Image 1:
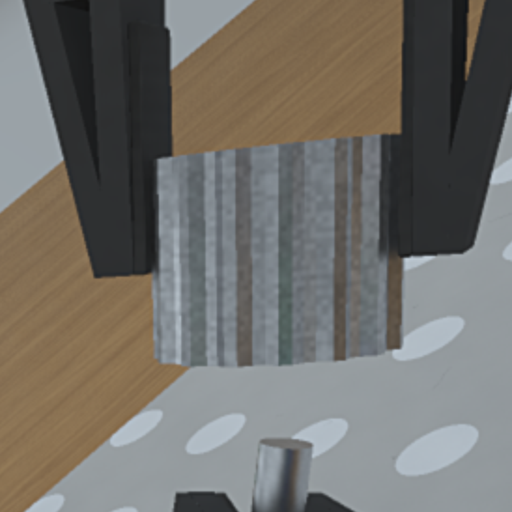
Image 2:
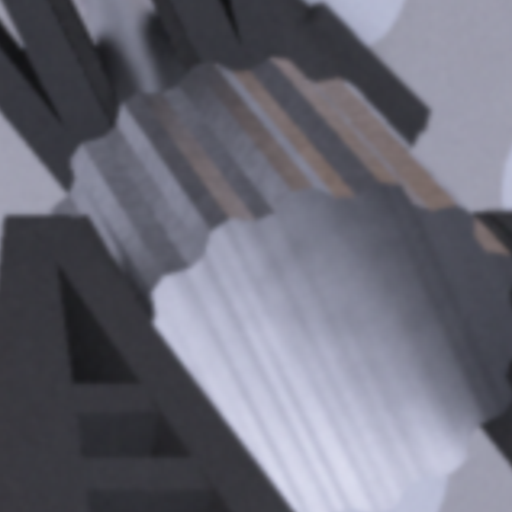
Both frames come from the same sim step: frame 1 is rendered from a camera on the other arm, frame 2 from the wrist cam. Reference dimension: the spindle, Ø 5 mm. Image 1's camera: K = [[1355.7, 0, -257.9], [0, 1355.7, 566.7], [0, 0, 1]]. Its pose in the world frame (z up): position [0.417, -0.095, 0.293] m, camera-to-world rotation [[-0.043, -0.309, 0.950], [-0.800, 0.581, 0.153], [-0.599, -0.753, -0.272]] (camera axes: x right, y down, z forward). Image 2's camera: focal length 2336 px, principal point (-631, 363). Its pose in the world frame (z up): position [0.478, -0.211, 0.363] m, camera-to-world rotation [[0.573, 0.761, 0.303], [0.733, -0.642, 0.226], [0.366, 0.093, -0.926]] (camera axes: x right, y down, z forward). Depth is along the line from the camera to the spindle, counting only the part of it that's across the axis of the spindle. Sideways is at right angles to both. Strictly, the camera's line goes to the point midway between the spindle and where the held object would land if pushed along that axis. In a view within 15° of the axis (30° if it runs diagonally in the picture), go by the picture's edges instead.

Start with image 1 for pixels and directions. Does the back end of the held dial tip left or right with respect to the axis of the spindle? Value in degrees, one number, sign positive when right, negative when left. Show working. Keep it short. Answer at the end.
Leading end at (275, 351)
10 mm back along its center line: (274, 249)
If it were straight, that would be at (287, 249)
The difference has a component of 12.4 px left
At about 10.94 px/mm, that's 12.4 / 10.94 = 1.1 mm
Its back end leans asin(1.1 / 10) = 6° that way, so its leading end points right
=> -6
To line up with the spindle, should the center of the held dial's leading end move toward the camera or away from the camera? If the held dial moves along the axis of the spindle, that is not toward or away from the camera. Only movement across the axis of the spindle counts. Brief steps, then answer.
Image 1: leading end at (275, 351), spindle at (286, 443)
Image 2: leading end at (225, 222), spindle at (170, 130)
Let g be the gap along the axis, d the offset away from image 1's camera, and s the offset to the right in image 1
s ≈ -2.1 mm
In image 1 it looks 8.9 mm out along the axis: 0.98 g + 0.21 d = 8.9
In image 2 it looks 7.0 mm out along the axis: 0.4 g + 0.87 d - 0.28 s = 7.0
Solving: g = 8.3 mm, d = 3.5 mm
=> toward
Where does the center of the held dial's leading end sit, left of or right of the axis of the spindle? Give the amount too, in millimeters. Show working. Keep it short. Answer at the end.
Leading end at (275, 351), spindle at (286, 443)
Gap along the axis ≈ 8.4 mm
Pushed straight on, it lands at (265, 434)
Its miss has a component of 22.0 px left
Scale that way ≈ 10.67 px/mm
Offset = 22.0 / 10.67 = 2.1 mm
=> left, 2.1 mm
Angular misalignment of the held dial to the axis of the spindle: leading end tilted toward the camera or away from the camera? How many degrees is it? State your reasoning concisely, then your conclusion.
Leading end at (275, 351)
10 mm back along its center line: (274, 249)
If it were straight, that would be at (287, 249)
The difference has a component of 0.3 px away from the camera
At about 0.86 px/mm, that's 0.3 / 0.86 = 0.3 mm
Its back end leans asin(0.3 / 10) = 2° that way, so its leading end points toward the camera
=> toward, 2°
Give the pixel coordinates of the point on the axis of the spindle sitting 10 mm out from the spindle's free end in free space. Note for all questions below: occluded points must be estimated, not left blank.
(298, 341)
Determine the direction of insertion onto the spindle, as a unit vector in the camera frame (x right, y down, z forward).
[0.00, 0.95, 0.31]
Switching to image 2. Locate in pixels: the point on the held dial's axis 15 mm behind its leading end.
(299, 326)
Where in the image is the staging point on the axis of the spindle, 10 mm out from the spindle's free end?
(194, 187)
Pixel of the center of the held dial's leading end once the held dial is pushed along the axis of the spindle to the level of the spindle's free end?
(203, 173)
